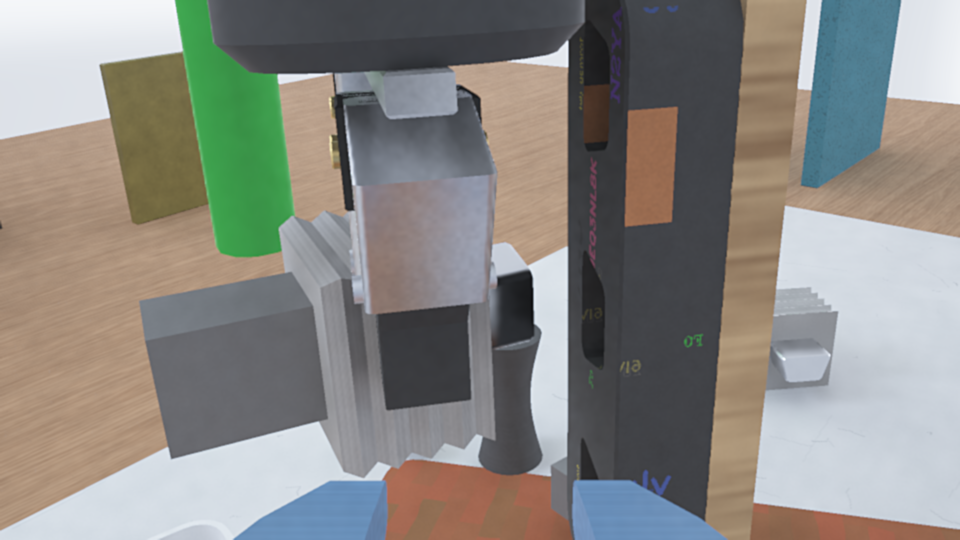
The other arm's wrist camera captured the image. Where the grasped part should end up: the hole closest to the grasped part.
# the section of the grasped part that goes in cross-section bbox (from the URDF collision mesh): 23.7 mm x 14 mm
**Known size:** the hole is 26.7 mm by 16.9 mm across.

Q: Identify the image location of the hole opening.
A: (592, 316)
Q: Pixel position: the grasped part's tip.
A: (521, 296)
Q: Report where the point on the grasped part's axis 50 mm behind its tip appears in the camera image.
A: (308, 343)
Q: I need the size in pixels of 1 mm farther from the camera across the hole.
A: 1.2
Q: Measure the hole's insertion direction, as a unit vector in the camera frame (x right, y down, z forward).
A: [0.98, -0.10, 0.14]
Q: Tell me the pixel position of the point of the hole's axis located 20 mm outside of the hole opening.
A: (503, 326)
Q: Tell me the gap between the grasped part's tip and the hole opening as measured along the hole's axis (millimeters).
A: 13.1 mm
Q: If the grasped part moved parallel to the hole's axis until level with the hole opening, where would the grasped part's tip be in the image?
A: (575, 290)
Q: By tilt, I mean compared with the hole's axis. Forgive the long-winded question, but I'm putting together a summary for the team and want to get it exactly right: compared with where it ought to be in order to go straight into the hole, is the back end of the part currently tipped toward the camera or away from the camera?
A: Toward
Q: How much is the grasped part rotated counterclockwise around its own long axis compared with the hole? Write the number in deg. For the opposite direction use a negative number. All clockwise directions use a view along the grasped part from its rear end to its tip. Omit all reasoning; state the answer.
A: 0.6
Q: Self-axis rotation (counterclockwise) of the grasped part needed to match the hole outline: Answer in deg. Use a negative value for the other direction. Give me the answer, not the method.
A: -0.6
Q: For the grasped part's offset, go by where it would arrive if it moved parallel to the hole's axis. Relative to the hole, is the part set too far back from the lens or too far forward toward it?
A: Too far back from the lens, 12.1 mm.
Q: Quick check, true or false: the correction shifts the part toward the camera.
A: True
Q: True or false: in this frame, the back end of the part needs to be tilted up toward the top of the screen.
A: True
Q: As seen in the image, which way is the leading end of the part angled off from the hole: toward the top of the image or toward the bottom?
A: top
